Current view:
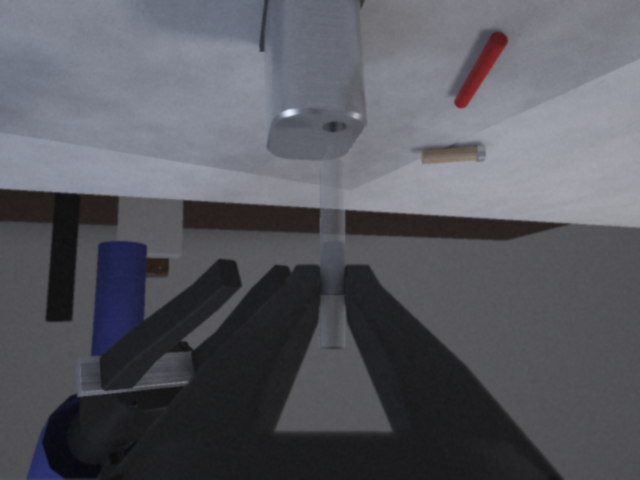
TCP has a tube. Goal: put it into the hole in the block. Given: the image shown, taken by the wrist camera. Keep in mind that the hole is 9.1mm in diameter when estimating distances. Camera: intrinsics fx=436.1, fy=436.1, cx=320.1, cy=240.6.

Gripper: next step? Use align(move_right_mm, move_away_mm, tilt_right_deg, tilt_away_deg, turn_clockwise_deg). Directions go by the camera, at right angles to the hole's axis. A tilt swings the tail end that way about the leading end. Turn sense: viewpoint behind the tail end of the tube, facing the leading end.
align(1.2, 1.0, 3, -2, 0)
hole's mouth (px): (334, 126)
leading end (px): (332, 145)
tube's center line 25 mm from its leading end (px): (332, 212)
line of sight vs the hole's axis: 65°
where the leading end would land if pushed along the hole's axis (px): (331, 125)
